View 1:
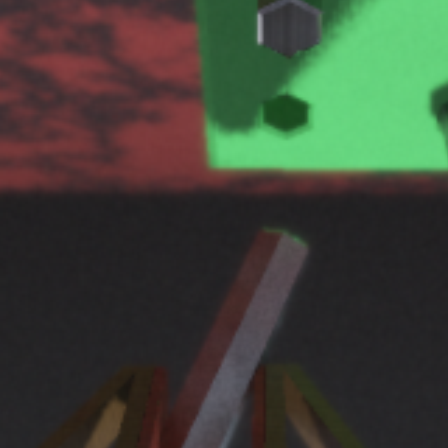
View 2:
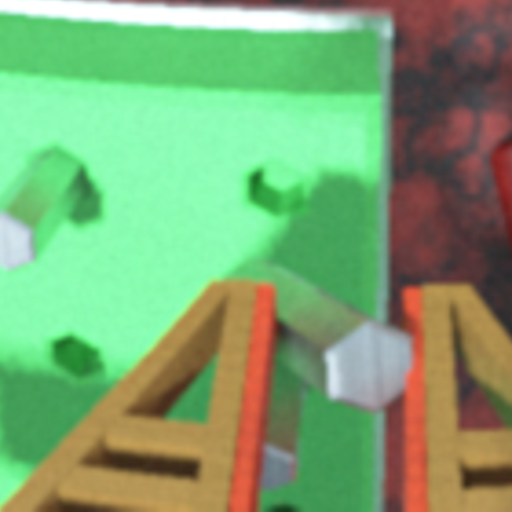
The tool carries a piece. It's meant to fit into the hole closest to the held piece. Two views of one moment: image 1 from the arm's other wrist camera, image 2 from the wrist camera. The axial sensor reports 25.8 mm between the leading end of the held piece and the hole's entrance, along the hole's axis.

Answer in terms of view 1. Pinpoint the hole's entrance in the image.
(285, 116)
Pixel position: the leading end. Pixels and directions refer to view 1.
(286, 241)
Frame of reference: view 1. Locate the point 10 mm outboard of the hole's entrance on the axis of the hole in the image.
(286, 159)
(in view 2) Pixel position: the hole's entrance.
(275, 192)
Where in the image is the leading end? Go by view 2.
(253, 290)
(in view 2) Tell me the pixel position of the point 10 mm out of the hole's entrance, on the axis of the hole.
(267, 226)
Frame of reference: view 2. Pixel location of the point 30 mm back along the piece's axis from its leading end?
(371, 367)
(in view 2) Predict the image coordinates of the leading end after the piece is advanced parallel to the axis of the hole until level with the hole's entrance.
(275, 192)
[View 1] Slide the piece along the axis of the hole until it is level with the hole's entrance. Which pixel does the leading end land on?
(285, 116)
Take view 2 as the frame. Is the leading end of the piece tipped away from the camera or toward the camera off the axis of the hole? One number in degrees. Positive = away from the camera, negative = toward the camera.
22
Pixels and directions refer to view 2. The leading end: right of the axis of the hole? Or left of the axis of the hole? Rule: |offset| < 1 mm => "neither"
neither
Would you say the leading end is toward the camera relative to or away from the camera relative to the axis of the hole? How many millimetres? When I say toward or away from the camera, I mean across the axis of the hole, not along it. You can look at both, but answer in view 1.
0 mm
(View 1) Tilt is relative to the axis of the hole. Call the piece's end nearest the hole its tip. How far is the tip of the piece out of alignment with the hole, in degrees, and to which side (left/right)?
24 degrees, right
